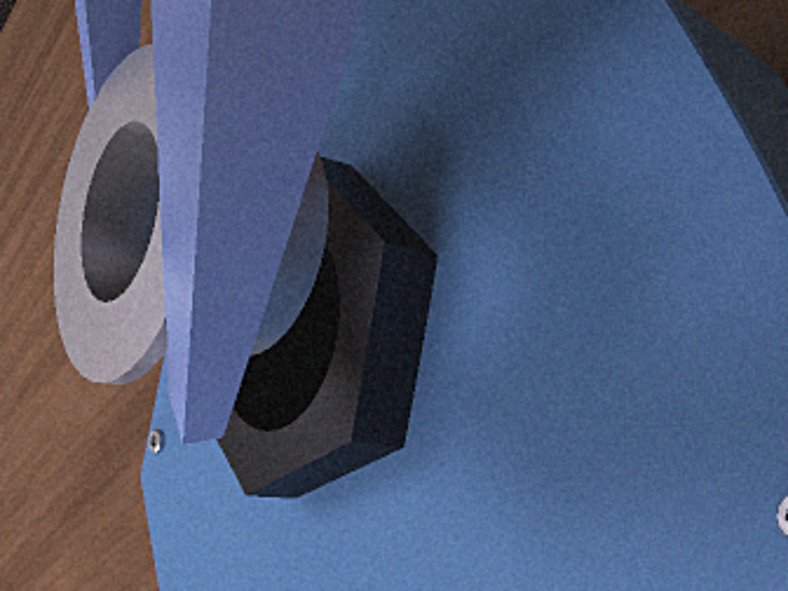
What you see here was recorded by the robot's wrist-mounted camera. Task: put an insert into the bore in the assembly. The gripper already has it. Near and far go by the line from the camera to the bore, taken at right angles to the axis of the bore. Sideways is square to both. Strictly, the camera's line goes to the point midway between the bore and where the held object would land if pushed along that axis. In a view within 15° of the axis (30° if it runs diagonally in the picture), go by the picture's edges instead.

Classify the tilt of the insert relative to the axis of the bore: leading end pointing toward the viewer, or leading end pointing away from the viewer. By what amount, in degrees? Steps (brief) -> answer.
If it were straight, the insert would be seen about 59° from end-on
It's seen about 60° from end-on
Its tail end leans 60 - 59 = 1° away from the viewer, so its leading end points toward the viewer
Final answer: Toward, 1 degree

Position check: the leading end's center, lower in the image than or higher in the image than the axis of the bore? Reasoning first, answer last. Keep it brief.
Leading end at (256, 238), bore at (273, 323)
Gap along the axis ≈ 10.6 mm
Pushed straight in, it lands at (330, 253)
Its miss has a component of 79.4 px toward the top of the picture
Scale that way ≈ 7.81 px/mm
Offset = 79.4 / 7.81 = 10.2 mm
Final answer: Higher

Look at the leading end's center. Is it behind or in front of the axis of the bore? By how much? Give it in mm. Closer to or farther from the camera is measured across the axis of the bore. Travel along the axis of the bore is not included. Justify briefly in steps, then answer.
Leading end at (256, 238), bore at (273, 323)
Gap along the axis ≈ 10.6 mm
Pushed straight in, it lands at (330, 253)
Its miss has a component of 44.1 px toward the viewer
Scale that way ≈ 4.47 px/mm
Offset = 44.1 / 4.47 = 9.9 mm
Final answer: In front, 9.9 mm
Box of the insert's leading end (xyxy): [196, 122, 327, 356]
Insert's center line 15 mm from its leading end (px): (137, 214)
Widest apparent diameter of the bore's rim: 214 px
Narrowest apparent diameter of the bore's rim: 118 px
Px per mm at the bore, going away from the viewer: 4.2
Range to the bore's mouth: 13.1 cm
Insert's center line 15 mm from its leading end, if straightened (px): (137, 216)
